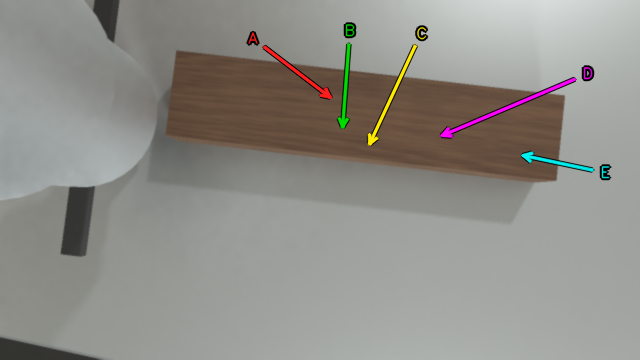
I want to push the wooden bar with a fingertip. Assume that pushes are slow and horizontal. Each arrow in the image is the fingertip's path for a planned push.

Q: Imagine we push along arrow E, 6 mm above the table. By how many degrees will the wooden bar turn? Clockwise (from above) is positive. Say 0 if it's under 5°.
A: 0

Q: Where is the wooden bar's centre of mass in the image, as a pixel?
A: [363, 119]
